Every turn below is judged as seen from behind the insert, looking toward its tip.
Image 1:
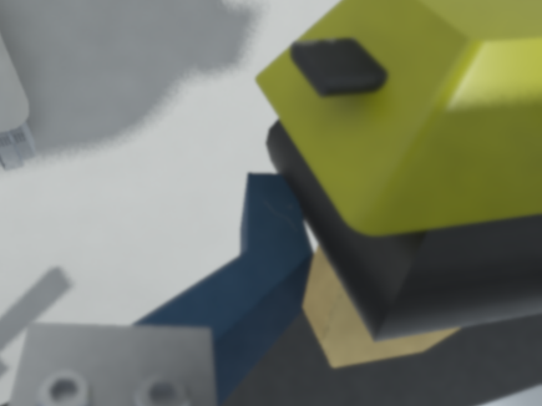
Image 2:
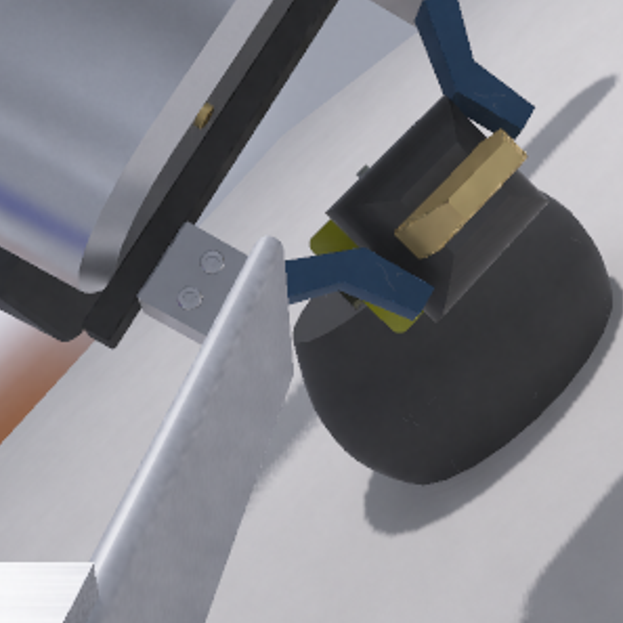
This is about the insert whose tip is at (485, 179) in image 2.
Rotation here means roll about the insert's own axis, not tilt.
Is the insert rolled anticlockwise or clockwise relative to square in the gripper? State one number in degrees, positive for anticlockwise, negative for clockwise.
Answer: 14
